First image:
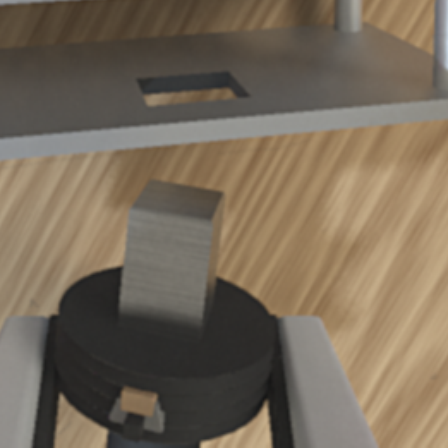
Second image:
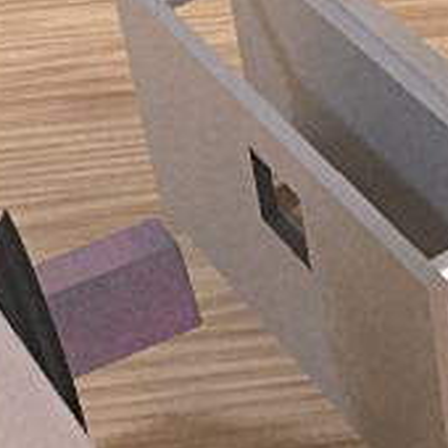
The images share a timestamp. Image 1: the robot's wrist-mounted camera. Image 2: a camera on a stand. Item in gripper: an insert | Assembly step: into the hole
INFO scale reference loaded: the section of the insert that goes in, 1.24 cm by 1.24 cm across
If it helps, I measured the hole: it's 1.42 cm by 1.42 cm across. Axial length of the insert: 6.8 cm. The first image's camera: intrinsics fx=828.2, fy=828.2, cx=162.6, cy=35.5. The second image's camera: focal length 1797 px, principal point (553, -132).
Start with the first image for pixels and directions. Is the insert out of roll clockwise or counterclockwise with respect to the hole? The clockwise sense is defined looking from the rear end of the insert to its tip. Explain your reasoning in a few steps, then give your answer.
Across its tip, its midline runs from (141, 191) to (218, 205)
Matched to the hole, that would run from (140, 197) to (217, 199)
So it's rolled about 21° counterclockwise
Answer: counterclockwise
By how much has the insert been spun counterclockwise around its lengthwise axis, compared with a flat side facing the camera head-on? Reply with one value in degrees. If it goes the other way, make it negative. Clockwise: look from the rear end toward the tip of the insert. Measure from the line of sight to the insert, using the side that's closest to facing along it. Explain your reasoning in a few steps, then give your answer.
Across its tip, its midline runs from (141, 191) to (218, 205)
Square to the camera, that would run from (140, 194) to (218, 203)
So it's rolled about 9° counterclockwise
Answer: +9
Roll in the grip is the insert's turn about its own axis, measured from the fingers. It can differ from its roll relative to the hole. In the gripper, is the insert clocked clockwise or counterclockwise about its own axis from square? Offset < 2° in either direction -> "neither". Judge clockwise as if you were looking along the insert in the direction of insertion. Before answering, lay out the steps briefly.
Across its tip, its midline runs from (141, 191) to (218, 205)
Square in the fingers, that would run from (140, 194) to (218, 202)
So it's rolled about 13° counterclockwise
Answer: counterclockwise
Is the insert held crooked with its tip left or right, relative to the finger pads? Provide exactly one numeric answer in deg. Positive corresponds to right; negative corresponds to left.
+6
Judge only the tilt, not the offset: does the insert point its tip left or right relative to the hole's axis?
right
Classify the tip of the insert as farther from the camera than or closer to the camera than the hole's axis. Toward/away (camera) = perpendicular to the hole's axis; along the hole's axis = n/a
farther
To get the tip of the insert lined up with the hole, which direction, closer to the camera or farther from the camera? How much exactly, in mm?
closer, 2.9 mm
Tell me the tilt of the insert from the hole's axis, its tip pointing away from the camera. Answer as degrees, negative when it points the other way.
+1
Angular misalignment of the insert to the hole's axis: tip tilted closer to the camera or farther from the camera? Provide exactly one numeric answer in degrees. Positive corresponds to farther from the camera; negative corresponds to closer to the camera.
+1
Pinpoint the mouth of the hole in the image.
(191, 105)
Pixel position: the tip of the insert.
(179, 198)
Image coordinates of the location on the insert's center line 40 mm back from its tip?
(154, 433)
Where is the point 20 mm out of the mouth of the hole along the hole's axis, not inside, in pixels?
(196, 234)
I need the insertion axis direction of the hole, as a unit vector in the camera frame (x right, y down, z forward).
[-0.04, -0.98, -0.21]
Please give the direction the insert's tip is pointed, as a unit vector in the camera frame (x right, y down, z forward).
[0.10, -0.98, -0.19]
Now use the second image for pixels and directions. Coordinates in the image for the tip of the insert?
(180, 269)
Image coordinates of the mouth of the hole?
(279, 208)
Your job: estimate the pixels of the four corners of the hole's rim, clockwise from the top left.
(248, 145), (299, 197), (311, 272), (261, 218)
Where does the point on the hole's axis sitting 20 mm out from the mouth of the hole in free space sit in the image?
(152, 275)
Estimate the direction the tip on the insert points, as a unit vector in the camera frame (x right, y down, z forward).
[0.87, -0.30, 0.39]
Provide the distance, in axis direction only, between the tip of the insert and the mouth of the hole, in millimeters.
15.4 mm
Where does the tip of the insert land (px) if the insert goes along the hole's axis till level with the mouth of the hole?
(276, 218)
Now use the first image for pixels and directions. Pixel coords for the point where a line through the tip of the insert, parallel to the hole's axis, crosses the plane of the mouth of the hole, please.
(175, 100)
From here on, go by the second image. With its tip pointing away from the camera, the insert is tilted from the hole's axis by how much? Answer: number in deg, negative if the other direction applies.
-6
